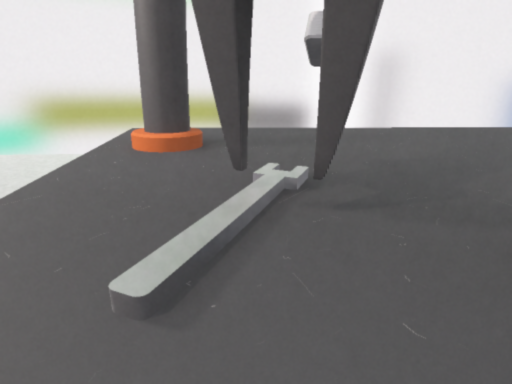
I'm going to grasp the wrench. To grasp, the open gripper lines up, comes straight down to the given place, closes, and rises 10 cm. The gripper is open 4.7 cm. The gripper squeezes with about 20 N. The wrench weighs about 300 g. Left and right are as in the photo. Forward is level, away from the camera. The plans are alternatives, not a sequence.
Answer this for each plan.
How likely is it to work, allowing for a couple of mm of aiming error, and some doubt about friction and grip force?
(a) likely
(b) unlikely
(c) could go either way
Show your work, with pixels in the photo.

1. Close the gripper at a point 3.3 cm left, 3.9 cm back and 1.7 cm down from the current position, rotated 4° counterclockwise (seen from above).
Open fingertips: (182, 215) and (262, 227)
Their height above the table: 0.7 cm
Way in: clear.
The fingers overlap it by 0.3 cm from their tips.
Width at the pads: 1.7 cm
Once gripped, the pads press on it head-on.
Weight: about 300 g
Center of mass: (248, 202), 3.7 cm horizontally from the middle of where it's gripped
The pads can hold that.
Answer: a

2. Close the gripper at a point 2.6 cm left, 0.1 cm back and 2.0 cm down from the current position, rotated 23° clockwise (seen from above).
Open fingertips: (215, 193) and (264, 211)
Their height above the table: 0.4 cm
Way in: clear.
The fingers overlap it by 0.6 cm from their tips.
They meet a corner or a slope.
That's too steep for friction to hold.
Answer: b
